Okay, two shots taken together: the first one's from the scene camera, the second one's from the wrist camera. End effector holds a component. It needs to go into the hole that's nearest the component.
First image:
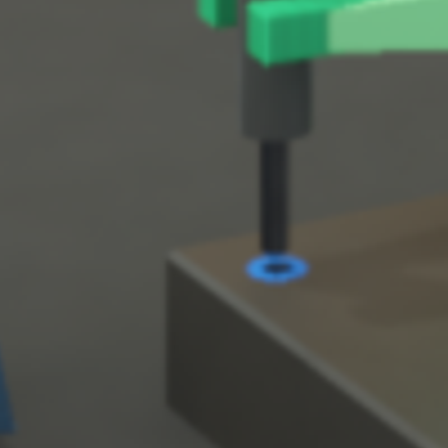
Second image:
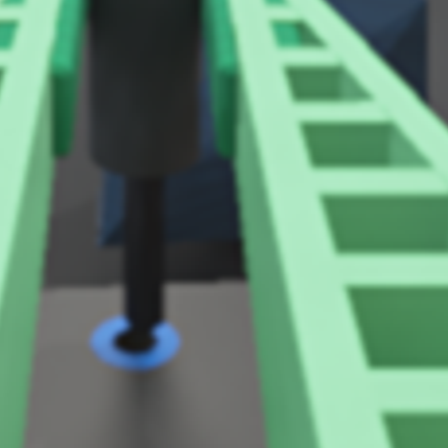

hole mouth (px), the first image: [277, 268]
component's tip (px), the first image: [274, 253]
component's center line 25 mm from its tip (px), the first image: [275, 80]
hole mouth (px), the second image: [135, 341]
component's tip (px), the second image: [144, 324]
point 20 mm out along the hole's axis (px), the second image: [134, 149]
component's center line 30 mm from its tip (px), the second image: [144, 27]
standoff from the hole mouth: 0.002 m
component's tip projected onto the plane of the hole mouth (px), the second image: [144, 341]
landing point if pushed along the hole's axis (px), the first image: [274, 266]
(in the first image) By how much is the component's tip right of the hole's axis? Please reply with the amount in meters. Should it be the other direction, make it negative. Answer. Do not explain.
0.000
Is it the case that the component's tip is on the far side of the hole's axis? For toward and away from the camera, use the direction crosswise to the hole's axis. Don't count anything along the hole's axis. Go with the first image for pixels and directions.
yes
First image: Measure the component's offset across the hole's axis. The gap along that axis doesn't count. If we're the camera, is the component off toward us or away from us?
away from us
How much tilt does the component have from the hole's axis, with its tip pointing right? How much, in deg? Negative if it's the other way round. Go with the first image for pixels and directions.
0
